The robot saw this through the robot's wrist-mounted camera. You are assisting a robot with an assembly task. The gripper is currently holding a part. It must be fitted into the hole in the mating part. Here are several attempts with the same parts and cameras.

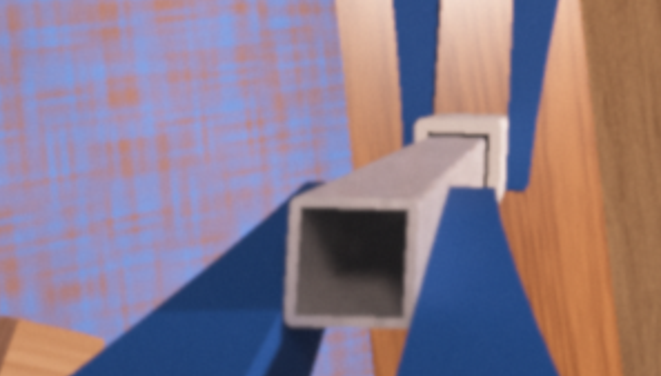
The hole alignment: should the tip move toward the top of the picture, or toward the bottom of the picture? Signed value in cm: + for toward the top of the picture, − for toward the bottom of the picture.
0.00
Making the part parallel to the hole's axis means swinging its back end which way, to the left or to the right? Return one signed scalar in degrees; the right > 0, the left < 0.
0
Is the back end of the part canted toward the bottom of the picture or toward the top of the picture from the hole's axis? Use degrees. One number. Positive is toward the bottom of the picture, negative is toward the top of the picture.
0
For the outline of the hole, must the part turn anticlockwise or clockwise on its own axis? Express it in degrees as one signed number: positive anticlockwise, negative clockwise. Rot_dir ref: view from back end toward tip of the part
0
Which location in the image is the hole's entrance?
[457, 163]
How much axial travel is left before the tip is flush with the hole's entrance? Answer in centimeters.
Hard to tell from nearly end-on: probably 0.50 to 3.00 cm. A look from the side would settle it.

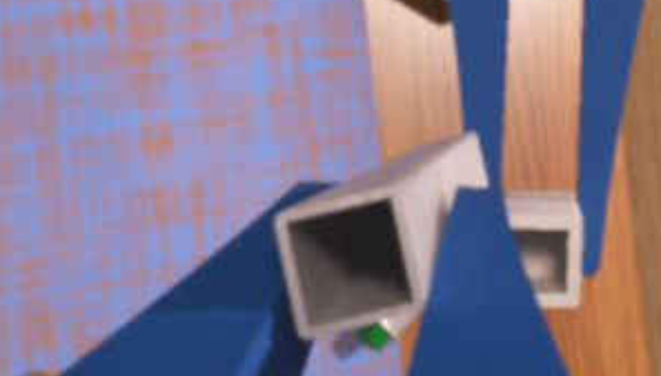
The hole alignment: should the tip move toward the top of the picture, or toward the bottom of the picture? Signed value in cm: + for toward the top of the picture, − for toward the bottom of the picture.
-1.61
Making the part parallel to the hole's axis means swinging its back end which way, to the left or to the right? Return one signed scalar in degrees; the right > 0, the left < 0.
0
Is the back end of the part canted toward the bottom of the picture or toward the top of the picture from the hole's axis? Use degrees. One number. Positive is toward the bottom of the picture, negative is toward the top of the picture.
0
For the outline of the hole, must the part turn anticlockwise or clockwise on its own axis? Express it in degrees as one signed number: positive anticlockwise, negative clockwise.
-15
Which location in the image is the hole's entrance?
[536, 260]
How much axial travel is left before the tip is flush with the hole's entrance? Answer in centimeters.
Hard to tell from nearly end-on: probably 0.00 to 2.30 cm. A look from the side would settle it.

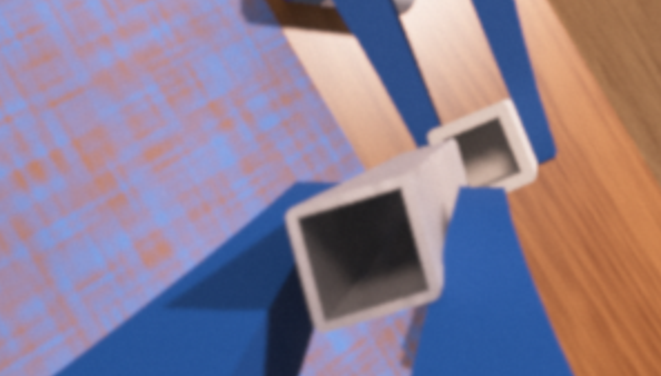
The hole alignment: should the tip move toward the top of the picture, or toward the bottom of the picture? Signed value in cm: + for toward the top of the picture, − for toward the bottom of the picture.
+0.26
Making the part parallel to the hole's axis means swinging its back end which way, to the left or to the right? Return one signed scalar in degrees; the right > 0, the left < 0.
-2
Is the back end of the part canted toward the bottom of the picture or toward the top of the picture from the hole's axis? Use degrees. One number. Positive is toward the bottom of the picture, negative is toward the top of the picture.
-1
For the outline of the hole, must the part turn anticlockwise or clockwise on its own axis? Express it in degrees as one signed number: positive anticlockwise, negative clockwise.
+6
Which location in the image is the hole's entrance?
[482, 156]
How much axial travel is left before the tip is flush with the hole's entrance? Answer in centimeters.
Hard to tell from nearly end-on: probably 0.80 to 3.40 cm. A look from the side would settle it.

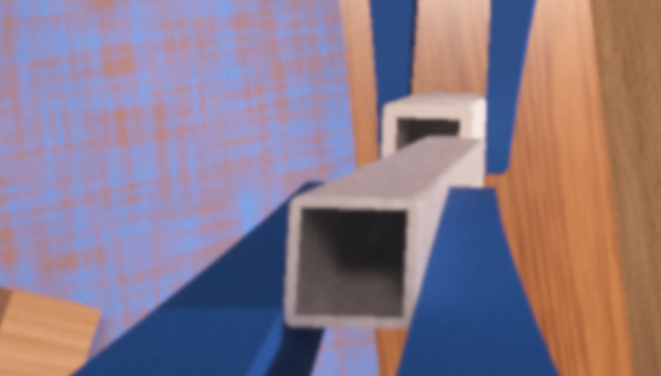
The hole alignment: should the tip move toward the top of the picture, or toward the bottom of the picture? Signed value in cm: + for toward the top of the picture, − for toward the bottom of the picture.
+0.28
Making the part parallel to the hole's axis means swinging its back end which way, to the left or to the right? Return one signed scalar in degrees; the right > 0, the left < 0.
-1
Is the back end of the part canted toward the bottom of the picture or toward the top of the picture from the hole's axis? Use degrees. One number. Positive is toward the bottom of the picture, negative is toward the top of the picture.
-2
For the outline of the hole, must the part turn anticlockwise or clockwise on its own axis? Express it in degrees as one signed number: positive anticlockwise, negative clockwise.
0
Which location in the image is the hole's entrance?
[427, 150]
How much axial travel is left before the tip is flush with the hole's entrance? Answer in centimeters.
Hard to tell from nearly end-on: probably 0.00 to 2.10 cm. A look from the side would settle it.

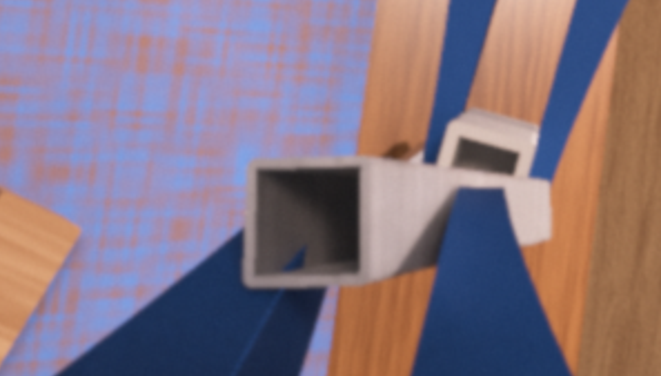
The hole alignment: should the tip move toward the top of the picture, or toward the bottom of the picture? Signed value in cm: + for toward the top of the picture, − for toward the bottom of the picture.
+0.59
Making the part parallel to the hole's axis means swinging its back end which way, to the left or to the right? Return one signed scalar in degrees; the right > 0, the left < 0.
+6
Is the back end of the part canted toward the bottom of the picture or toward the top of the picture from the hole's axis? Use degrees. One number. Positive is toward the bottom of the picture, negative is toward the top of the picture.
-6
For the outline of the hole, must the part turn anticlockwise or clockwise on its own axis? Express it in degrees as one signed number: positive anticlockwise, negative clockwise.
-17
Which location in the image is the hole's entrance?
[481, 175]
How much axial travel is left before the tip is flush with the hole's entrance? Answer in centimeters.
Hard to tell from nearly end-on: probably 0.00 to 2.20 cm. A look from the side would settle it.

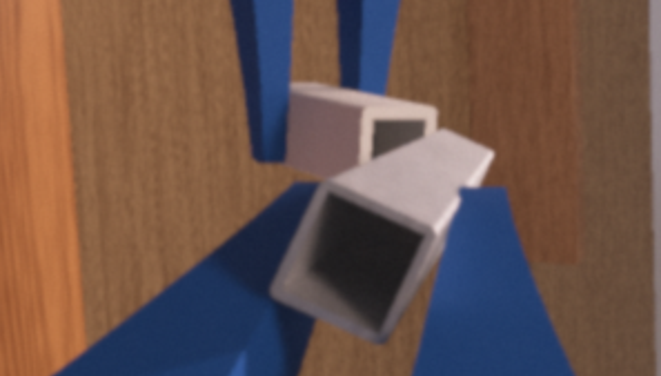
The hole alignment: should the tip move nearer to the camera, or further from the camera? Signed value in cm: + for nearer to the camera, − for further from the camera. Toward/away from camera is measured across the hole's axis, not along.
-0.13
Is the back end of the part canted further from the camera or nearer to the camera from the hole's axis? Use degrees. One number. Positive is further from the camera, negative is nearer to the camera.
-33
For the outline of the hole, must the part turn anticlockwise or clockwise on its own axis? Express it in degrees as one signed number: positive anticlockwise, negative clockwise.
+23
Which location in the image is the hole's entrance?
[398, 148]
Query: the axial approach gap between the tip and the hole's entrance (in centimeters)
2.36 cm

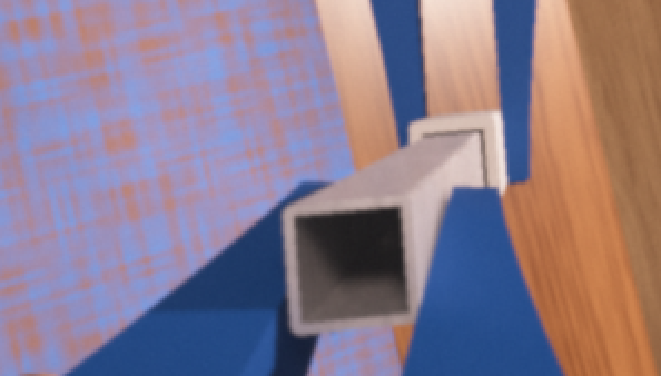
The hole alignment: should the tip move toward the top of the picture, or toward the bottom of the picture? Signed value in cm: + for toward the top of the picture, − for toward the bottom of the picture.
-0.02
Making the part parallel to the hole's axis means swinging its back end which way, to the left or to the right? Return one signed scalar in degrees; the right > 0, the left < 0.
0
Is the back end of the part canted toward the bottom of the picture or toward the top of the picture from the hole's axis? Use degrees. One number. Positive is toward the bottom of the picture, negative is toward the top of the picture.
0
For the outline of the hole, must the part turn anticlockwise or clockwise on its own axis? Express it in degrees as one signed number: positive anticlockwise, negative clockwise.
0
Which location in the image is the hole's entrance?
[455, 162]
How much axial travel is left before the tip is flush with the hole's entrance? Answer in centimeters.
Hard to tell from nearly end-on: probably 0.50 to 3.10 cm. A look from the side would settle it.

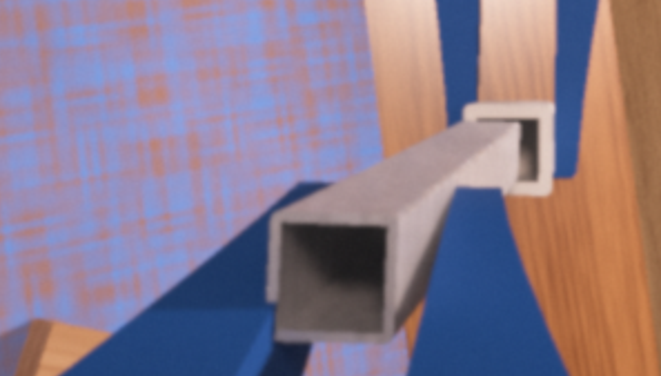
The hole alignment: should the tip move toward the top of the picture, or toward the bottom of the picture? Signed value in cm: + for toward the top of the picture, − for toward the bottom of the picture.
+0.01
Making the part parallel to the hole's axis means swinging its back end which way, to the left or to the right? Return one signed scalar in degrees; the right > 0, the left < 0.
+3
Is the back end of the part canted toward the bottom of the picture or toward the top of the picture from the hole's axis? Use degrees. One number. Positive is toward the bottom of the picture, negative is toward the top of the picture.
+2
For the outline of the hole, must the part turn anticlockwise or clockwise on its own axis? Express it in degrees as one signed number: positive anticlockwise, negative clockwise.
+1
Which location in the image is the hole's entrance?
[507, 149]
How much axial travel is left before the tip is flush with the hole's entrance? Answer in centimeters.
Hard to tell from nearly end-on: probably 0.00 to 2.30 cm. A look from the side would settle it.
